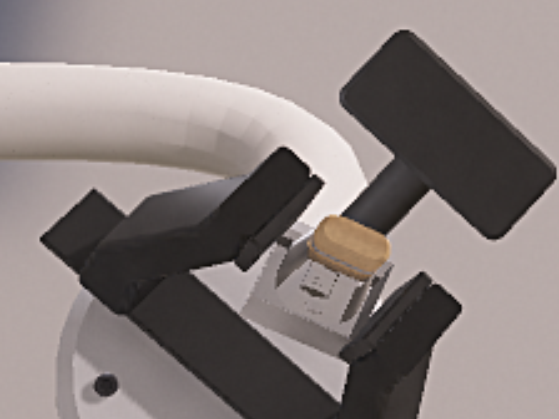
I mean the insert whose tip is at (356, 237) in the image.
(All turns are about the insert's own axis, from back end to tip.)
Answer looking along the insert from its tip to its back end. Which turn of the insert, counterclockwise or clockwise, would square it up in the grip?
clockwise
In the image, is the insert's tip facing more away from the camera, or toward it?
toward
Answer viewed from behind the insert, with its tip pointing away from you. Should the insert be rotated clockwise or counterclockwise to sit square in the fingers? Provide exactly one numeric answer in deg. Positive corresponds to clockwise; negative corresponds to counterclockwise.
-17
